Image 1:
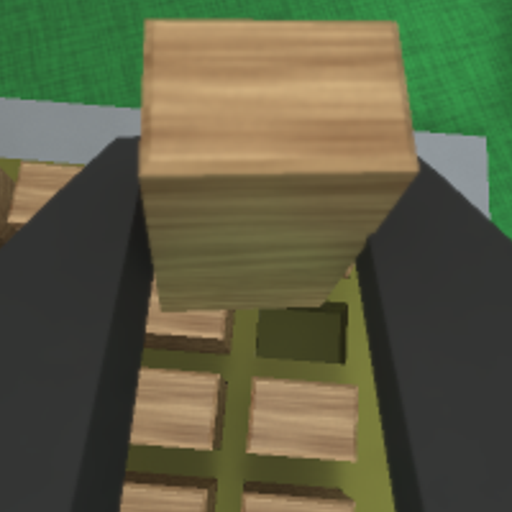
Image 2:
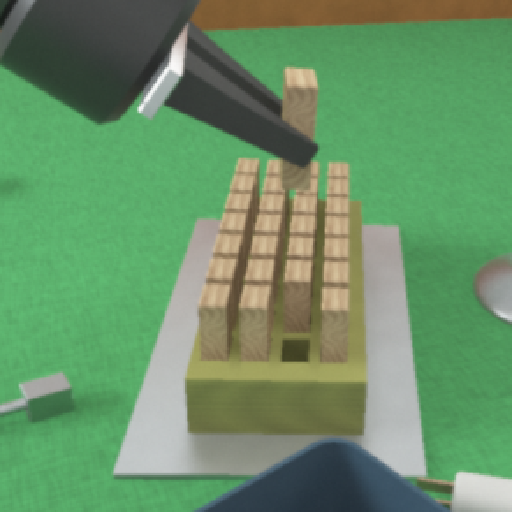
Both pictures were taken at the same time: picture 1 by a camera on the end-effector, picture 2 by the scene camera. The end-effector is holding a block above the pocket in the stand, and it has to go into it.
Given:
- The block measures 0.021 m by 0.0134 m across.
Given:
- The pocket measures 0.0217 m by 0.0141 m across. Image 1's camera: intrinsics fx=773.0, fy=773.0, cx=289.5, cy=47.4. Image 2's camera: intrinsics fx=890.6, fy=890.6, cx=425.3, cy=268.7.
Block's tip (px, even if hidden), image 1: (240, 259)
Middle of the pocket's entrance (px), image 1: (302, 329)
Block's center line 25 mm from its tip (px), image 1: (253, 201)
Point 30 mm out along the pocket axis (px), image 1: (309, 312)
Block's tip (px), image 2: (293, 180)
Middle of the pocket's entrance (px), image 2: (295, 350)
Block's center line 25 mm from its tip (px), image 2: (297, 132)
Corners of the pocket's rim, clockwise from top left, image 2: (282, 338), (310, 338), (308, 362), (280, 362)
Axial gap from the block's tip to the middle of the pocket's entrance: 89.4 mm
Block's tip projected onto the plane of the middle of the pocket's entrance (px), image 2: (292, 336)
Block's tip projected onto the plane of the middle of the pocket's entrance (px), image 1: (248, 334)
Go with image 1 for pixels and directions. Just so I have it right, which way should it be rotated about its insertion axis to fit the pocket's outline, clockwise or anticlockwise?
Clockwise
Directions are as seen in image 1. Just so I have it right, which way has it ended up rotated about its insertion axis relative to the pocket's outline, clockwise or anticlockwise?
Anticlockwise
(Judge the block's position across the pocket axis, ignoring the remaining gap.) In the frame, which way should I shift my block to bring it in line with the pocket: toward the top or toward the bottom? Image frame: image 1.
top
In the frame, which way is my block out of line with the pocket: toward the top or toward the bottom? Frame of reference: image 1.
bottom
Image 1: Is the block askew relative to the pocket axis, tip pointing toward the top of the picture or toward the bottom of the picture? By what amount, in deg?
3.1° down
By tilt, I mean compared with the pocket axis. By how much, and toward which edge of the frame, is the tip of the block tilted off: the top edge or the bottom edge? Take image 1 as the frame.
3.1° toward the bottom edge
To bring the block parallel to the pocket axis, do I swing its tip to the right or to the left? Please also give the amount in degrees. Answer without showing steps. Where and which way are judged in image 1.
4.5° right
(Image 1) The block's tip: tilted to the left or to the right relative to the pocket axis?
Left
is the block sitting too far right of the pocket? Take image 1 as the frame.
no
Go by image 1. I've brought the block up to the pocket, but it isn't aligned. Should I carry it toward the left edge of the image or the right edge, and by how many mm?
The right edge, 12.9 mm
